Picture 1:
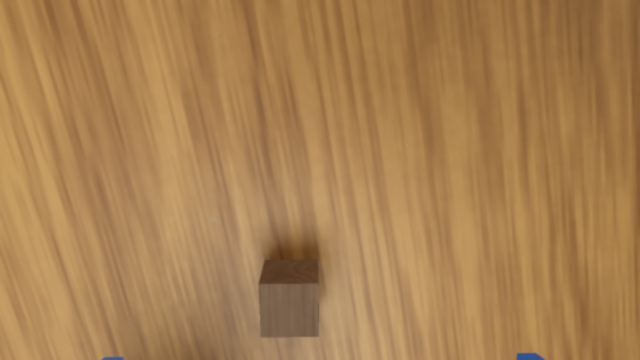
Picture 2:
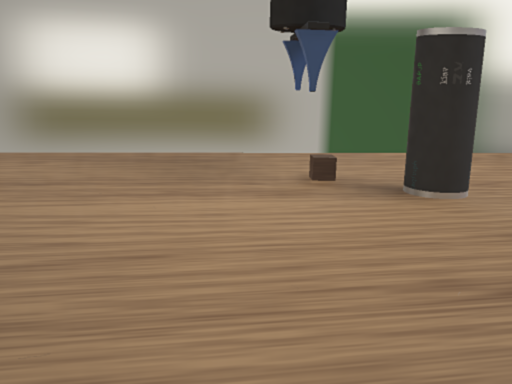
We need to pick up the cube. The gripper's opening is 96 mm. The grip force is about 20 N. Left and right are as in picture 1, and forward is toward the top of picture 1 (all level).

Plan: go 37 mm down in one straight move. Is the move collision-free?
Yes.
